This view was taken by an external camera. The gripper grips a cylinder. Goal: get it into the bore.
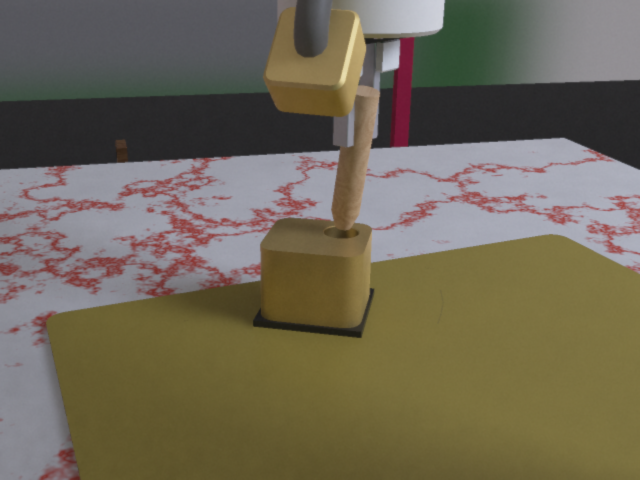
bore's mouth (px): (341, 231)
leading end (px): (342, 226)
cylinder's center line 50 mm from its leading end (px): (356, 143)
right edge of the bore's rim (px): (358, 232)
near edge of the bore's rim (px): (341, 238)
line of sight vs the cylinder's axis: 61°
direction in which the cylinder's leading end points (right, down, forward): [-0.13, 0.85, 0.51]
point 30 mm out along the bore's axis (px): (342, 180)
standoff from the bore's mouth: 2.9 mm
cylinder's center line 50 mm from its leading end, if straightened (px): (345, 138)
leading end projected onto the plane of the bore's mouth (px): (342, 231)
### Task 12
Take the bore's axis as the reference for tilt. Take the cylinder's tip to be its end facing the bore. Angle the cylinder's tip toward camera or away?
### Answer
toward
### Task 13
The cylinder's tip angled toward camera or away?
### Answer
away
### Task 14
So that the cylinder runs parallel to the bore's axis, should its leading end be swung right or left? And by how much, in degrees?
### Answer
right, 6°
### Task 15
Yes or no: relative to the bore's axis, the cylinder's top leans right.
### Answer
yes
